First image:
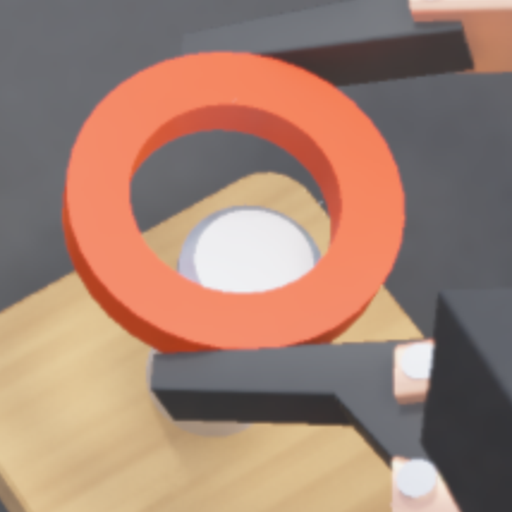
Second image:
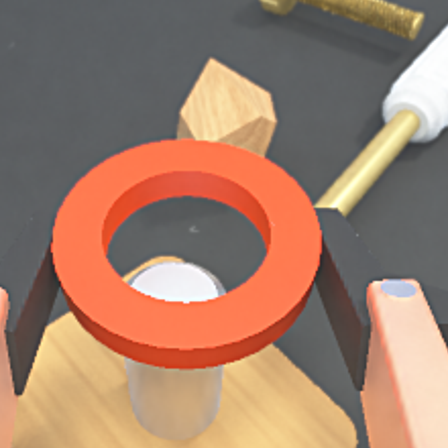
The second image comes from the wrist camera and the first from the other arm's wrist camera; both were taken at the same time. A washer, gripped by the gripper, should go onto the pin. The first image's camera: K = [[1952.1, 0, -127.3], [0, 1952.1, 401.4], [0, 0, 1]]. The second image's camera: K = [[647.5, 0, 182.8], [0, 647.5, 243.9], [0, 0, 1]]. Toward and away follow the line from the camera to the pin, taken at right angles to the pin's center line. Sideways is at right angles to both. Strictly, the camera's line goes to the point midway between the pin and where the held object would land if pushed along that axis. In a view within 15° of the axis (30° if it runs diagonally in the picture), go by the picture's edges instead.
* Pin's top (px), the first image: (254, 262)
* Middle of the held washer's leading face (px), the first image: (226, 219)
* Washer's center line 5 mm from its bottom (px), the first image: (232, 201)
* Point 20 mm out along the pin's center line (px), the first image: (282, 189)
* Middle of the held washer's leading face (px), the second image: (186, 255)
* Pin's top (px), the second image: (172, 299)
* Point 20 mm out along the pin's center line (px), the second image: (170, 225)
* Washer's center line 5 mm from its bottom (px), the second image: (186, 237)
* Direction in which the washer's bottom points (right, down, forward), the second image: [0.01, 0.62, 0.78]
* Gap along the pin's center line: 6.2 mm
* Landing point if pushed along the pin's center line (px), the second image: (186, 276)
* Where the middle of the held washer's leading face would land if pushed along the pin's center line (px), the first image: (218, 241)
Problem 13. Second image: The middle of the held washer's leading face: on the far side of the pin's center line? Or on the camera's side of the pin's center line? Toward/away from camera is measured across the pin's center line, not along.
Far side
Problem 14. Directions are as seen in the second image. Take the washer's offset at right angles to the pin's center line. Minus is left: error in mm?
2.5 mm
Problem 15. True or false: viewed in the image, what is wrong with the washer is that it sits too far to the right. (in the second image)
True
